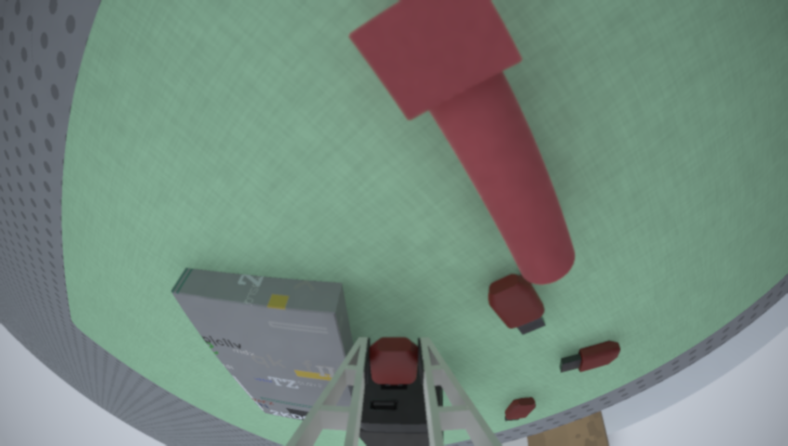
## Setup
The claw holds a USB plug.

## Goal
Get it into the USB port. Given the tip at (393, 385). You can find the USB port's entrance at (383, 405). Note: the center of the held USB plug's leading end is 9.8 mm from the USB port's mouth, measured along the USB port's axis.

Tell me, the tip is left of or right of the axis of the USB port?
right
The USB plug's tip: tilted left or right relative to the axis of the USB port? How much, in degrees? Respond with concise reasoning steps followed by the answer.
Tip at (393, 385)
30 mm back along its center line: (393, 353)
If it were straight, that would be at (383, 354)
The difference has a component of 9.7 px right
At about 2.59 px/mm, that's 9.7 / 2.59 = 3.7 mm
Its tail end leans asin(3.7 / 30) = 7° that way, so its tip points left
Answer: 7° left
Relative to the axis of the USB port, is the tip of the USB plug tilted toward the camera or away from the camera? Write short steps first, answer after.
Tip at (393, 385)
30 mm back along its center line: (393, 353)
If it were straight, that would be at (383, 354)
The difference has a component of 3.0 px toward the camera
At about 2.18 px/mm, that's 3.0 / 2.18 = 1.4 mm
Its tail end leans asin(1.4 / 30) = 3° that way, so its tip points away from the camera
Answer: away
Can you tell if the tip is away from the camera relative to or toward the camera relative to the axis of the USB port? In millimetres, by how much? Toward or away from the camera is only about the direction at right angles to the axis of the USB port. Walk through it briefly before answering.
Tip at (393, 385), USB port at (383, 405)
Gap along the axis ≈ 9.8 mm
Pushed straight in, it lands at (396, 393)
Its miss has a component of 6.2 px away from the camera
Scale that way ≈ 1.84 px/mm
Offset = 6.2 / 1.84 = 3.4 mm
Answer: 3.4 mm away
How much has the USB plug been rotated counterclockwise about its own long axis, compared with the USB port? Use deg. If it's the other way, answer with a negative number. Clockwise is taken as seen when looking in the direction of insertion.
4
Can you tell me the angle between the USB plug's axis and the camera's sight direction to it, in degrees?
25
